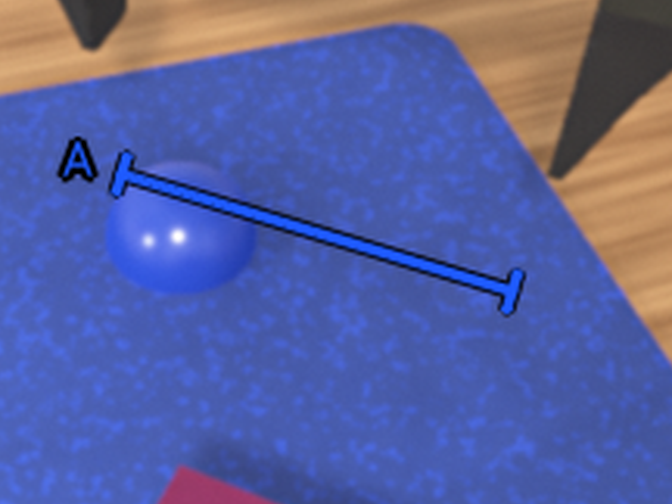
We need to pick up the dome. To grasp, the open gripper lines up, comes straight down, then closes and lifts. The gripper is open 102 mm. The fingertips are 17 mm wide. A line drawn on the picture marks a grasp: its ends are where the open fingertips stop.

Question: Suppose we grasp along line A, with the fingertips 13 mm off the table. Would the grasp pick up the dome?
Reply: No
